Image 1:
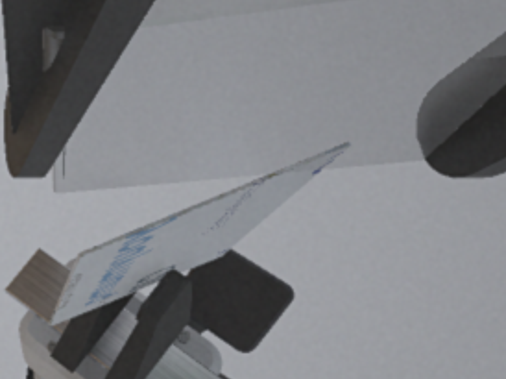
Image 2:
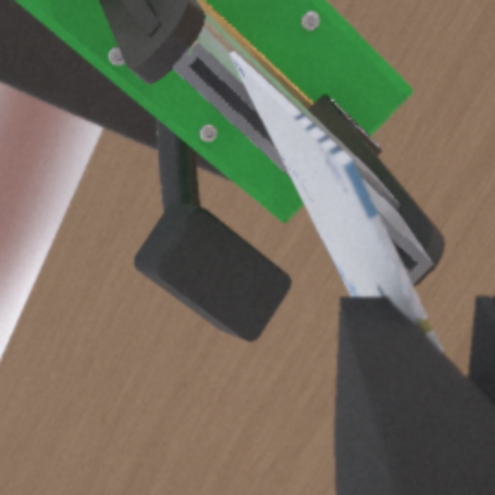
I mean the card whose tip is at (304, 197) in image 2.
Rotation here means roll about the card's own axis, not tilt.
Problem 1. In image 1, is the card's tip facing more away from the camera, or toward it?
Toward

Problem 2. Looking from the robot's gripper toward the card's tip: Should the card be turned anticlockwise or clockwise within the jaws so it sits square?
Clockwise

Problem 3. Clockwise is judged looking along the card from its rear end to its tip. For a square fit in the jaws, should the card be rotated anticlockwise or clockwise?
Clockwise

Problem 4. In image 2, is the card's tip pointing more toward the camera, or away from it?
Away
